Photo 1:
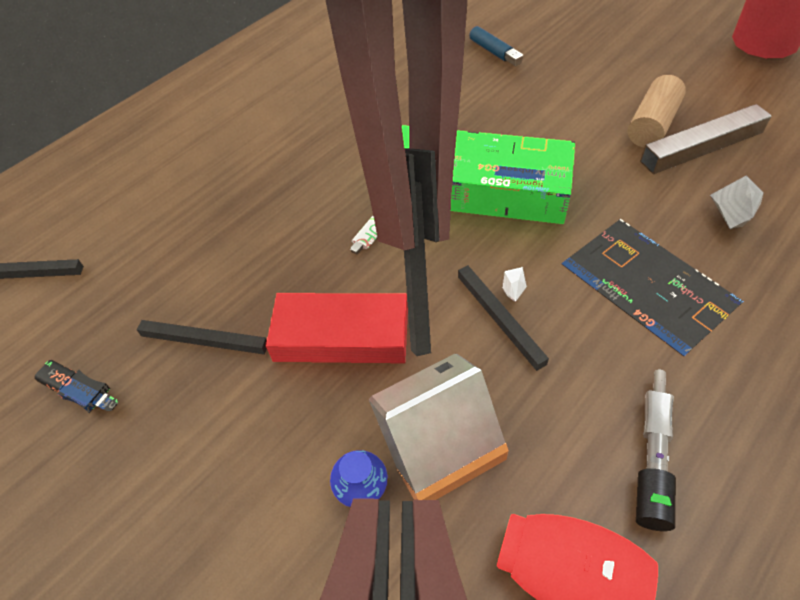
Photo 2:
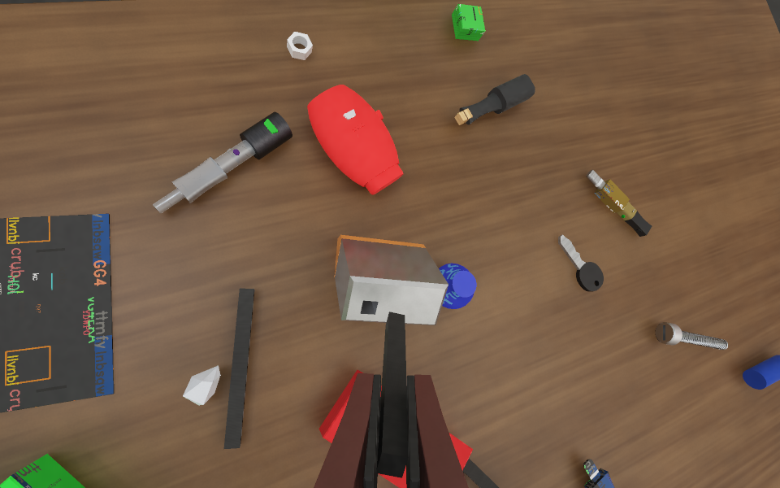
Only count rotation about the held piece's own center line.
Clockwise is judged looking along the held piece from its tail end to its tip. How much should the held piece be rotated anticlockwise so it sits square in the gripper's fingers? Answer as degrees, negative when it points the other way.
12
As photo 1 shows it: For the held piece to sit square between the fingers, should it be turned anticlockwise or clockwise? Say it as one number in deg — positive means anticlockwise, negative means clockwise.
12
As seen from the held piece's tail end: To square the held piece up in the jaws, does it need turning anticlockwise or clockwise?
Anticlockwise
